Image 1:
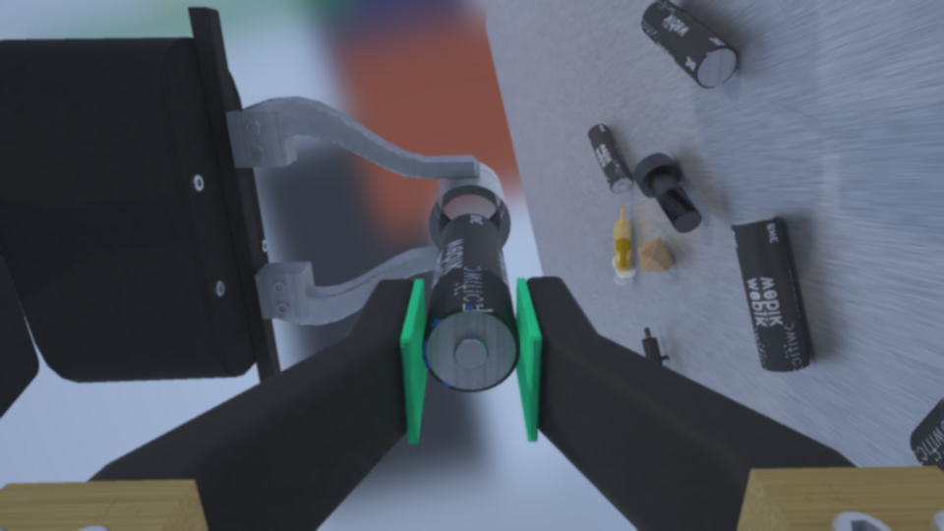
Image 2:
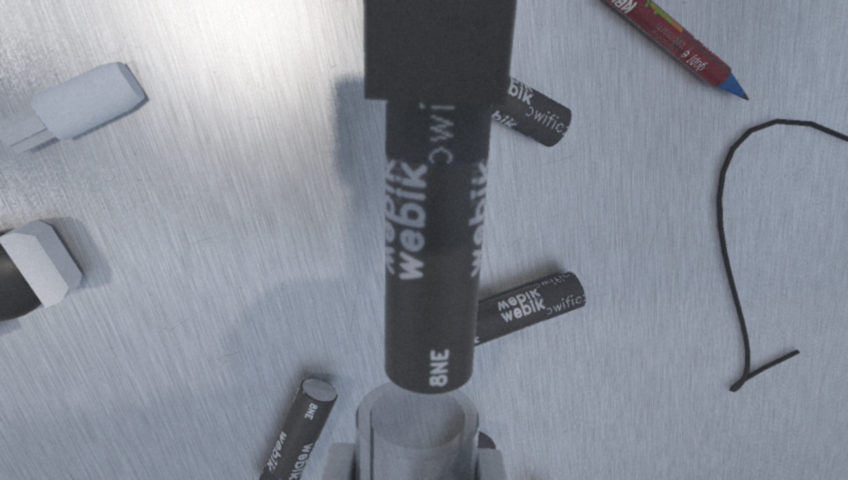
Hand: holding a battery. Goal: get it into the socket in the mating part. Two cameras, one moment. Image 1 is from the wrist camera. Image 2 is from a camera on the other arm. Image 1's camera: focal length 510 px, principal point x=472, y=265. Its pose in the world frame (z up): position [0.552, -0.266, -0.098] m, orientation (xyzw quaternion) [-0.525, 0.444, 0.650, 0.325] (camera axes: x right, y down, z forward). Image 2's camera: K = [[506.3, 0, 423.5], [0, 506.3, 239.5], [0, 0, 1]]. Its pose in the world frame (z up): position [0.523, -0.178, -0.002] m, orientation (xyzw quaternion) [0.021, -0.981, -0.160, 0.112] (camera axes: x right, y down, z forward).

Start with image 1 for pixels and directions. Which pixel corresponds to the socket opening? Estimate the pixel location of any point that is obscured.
x=469, y=225
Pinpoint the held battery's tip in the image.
x=470, y=242
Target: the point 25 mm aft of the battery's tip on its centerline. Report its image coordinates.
x=470, y=272
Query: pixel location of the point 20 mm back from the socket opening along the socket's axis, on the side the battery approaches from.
x=470, y=245
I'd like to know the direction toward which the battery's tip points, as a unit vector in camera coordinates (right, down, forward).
[0.00, -0.35, 0.94]
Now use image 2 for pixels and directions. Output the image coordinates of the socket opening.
x=417, y=414
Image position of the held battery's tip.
x=428, y=367
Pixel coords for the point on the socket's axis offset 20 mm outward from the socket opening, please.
x=420, y=333
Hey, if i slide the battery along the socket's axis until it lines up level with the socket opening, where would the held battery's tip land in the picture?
x=426, y=414
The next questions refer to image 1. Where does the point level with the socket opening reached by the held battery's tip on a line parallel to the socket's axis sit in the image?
x=470, y=230
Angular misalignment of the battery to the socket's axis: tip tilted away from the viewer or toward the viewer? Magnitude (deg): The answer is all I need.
0°
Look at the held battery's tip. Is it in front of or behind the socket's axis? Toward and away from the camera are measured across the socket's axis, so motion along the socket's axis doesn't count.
behind
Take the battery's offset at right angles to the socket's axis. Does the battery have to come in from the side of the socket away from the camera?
Yes
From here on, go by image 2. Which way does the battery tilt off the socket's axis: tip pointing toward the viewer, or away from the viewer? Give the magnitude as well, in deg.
0°
